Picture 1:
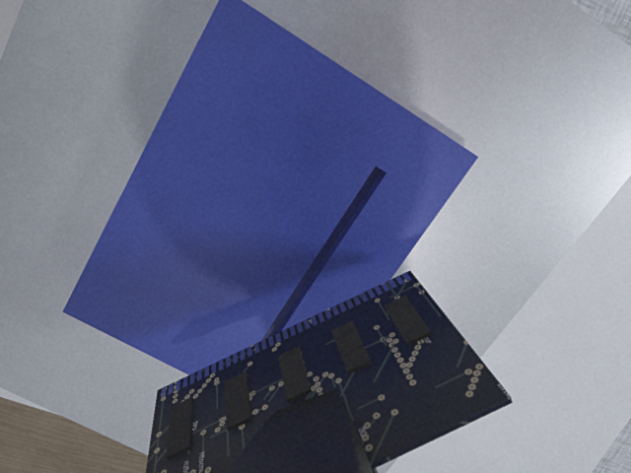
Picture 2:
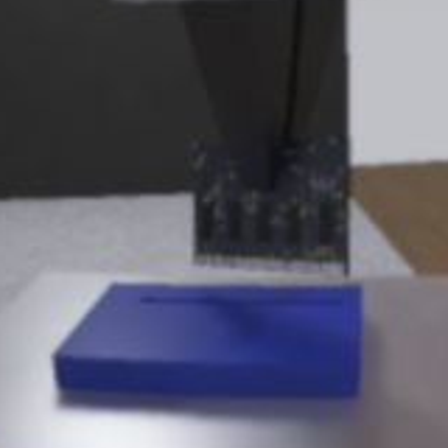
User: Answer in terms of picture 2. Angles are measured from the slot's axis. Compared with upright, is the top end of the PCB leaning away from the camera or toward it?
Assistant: away
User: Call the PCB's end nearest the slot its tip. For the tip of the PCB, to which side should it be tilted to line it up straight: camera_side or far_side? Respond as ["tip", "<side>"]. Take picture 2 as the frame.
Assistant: ["tip", "far_side"]
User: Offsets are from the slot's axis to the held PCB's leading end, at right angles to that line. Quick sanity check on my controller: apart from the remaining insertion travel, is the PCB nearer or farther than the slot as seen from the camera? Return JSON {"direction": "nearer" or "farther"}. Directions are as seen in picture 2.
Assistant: {"direction": "nearer"}
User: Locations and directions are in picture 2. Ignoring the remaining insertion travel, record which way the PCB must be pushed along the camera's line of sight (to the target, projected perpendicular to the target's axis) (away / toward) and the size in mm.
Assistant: Away, 1.6 mm
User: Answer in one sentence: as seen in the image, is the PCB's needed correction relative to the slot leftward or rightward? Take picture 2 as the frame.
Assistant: Its needed correction is leftward.
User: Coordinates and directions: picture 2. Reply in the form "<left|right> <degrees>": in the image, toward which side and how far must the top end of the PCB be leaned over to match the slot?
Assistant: left 2
